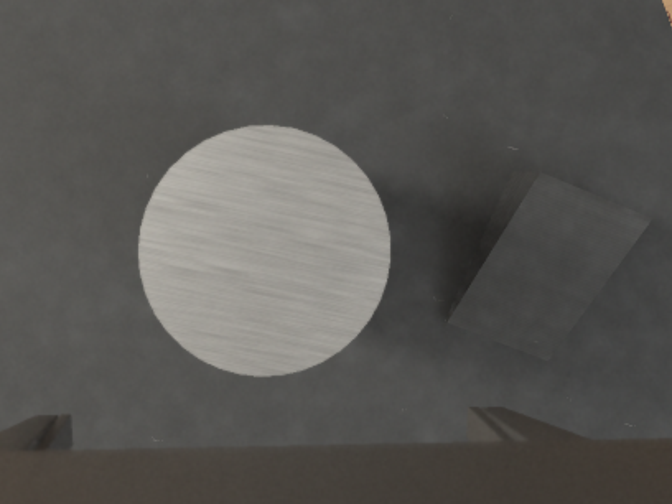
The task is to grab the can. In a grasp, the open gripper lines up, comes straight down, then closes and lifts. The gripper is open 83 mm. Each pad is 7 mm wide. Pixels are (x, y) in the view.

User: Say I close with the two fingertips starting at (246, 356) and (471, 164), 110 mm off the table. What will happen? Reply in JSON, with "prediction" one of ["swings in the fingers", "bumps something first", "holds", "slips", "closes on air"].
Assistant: {"prediction": "bumps something first"}
